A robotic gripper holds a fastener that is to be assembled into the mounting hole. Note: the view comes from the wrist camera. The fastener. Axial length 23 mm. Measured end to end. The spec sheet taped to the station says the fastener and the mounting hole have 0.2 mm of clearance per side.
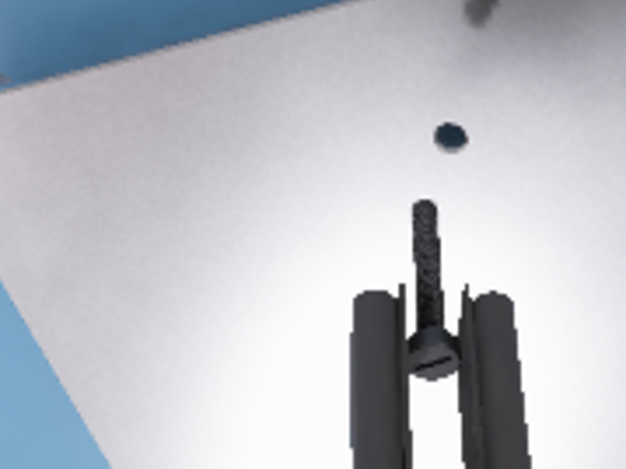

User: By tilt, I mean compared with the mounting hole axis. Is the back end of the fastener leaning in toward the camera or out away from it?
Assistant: away
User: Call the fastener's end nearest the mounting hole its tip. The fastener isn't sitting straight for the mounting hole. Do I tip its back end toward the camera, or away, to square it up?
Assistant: Toward
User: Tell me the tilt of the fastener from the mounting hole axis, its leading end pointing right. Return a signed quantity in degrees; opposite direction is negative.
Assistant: -12.8
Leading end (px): [424, 208]
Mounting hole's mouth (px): [450, 138]
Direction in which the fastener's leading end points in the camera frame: [0.00, -0.75, 0.66]
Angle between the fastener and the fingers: 0.0°
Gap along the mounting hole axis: 15.3 mm
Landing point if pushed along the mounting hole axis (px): [445, 136]
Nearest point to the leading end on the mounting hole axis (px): [429, 211]
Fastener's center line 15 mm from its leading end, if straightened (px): [400, 290]
